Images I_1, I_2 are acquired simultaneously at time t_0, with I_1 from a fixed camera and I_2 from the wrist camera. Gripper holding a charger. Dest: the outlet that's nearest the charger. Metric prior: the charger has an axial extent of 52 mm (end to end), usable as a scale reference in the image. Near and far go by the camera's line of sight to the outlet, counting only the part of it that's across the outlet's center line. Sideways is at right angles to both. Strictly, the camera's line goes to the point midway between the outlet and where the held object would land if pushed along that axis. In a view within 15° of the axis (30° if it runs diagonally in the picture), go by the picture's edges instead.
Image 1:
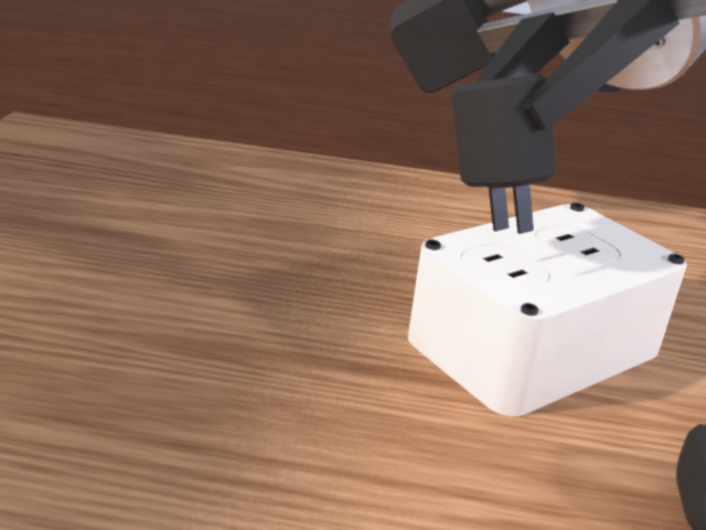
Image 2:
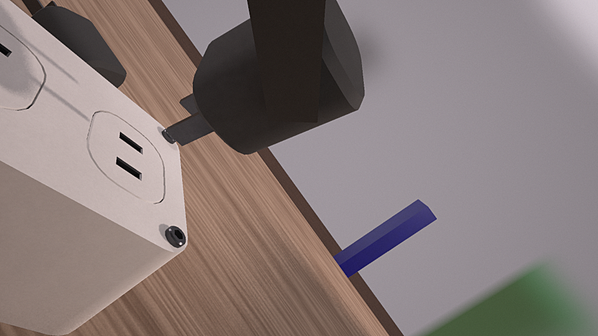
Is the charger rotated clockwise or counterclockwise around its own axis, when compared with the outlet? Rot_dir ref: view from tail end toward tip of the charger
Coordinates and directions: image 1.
Clockwise
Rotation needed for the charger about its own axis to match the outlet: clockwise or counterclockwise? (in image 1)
Counterclockwise
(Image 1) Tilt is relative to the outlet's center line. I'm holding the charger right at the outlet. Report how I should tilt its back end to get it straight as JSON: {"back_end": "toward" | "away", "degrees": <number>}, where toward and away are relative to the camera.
{"back_end": "toward", "degrees": 14}
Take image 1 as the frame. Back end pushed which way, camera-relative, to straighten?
Toward the camera.
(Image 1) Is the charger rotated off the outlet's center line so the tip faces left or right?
Right
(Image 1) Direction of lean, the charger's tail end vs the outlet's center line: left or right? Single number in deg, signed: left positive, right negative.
17
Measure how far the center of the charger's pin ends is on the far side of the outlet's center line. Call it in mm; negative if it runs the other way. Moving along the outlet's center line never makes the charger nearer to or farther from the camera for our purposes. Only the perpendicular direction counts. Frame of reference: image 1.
-4.4
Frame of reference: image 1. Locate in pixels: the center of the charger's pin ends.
(513, 231)
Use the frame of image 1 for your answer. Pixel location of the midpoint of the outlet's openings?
(505, 265)
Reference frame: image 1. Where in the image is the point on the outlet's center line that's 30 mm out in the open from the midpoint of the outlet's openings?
(520, 189)
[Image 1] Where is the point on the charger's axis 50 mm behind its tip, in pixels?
(498, 85)
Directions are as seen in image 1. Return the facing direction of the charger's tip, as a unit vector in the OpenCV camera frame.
[0.14, 0.97, 0.20]
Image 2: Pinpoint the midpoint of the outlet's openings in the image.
(130, 155)
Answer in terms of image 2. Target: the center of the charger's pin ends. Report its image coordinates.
(180, 122)
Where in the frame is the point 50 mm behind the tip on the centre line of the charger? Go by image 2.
(337, 43)
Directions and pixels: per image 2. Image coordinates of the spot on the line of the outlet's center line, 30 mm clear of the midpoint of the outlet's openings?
(212, 89)
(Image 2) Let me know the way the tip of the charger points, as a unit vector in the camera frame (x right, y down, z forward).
[-0.86, 0.31, 0.41]
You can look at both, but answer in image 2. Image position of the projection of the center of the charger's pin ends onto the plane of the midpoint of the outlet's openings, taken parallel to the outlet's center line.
(139, 155)
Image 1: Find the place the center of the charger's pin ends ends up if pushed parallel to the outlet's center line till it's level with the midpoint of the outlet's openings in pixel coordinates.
(505, 271)
